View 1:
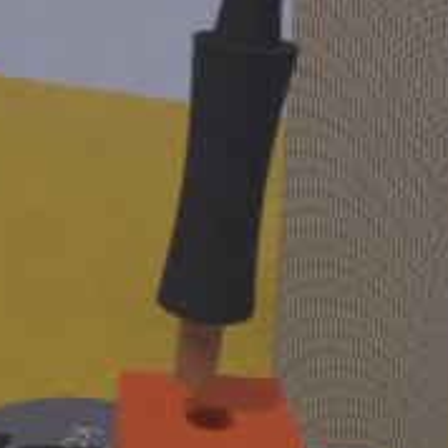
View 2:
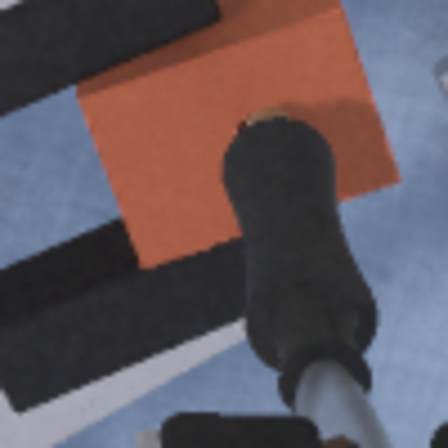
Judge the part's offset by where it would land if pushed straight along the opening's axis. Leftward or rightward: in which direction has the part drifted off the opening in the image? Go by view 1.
Leftward
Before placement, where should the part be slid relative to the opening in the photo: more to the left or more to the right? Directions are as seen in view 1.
It should be slid more to the right.
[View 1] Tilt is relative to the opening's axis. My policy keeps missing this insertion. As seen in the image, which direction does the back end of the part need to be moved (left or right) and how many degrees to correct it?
Left, 3.2 degrees
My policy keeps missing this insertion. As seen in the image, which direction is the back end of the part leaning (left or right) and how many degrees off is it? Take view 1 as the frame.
Right, 3.2 degrees
